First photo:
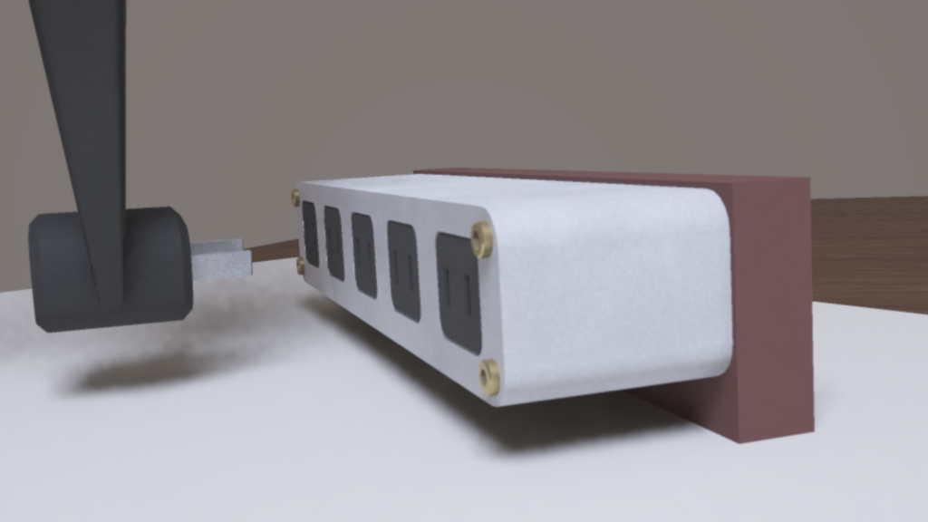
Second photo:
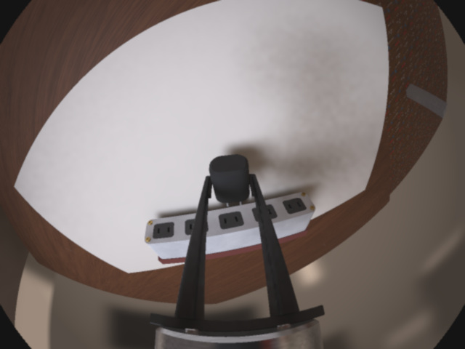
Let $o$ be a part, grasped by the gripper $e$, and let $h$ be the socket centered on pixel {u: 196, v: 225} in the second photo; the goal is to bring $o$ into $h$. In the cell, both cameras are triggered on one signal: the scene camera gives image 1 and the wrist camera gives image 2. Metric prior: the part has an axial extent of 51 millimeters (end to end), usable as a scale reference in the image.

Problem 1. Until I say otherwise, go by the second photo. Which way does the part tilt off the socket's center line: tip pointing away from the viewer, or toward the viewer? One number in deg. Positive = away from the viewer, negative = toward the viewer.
+1
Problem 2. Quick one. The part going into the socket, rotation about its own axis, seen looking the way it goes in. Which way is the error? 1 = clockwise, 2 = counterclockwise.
1
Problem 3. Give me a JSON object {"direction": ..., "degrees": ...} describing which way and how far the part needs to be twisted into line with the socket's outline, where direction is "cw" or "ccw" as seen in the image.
{"direction": "ccw", "degrees": 9}
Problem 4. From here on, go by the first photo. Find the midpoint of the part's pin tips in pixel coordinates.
(247, 256)
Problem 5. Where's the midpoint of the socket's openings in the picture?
(402, 269)
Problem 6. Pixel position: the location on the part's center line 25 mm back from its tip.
(145, 264)
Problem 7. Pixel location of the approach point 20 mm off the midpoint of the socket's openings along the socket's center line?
(313, 278)
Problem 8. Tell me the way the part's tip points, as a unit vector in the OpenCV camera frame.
[0.93, -0.08, 0.35]
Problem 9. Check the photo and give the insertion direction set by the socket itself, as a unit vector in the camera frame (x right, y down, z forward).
[0.95, -0.09, 0.30]
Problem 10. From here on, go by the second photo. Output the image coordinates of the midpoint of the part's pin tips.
(234, 203)
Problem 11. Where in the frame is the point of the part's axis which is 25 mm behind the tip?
(231, 186)
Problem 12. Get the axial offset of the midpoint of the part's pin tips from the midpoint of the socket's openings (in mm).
29
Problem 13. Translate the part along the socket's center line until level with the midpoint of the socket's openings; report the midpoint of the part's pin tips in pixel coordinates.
(235, 220)
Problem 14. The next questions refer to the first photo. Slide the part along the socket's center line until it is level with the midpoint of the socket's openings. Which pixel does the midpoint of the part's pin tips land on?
(359, 247)
